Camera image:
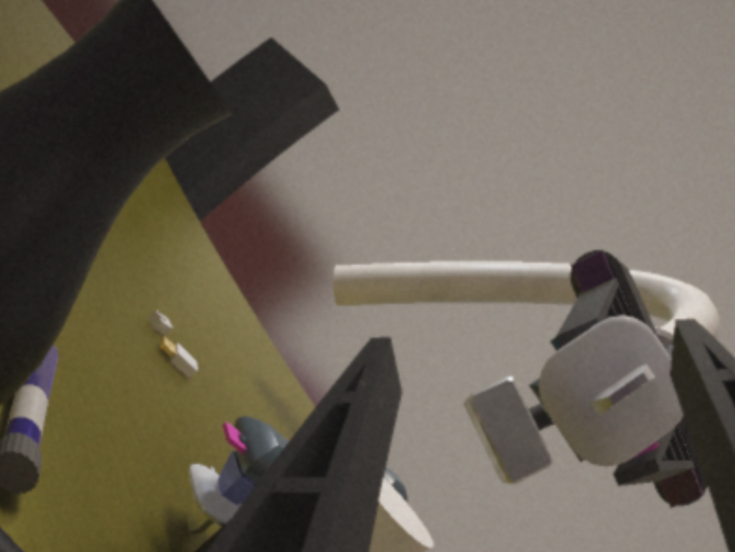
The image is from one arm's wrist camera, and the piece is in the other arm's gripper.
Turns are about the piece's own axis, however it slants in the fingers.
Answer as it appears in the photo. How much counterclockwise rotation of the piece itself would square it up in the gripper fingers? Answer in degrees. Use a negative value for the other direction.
-11

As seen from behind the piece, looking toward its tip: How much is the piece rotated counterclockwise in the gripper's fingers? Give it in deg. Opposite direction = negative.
-11

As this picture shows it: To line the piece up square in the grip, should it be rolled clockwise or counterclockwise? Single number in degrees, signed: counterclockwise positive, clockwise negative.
-11
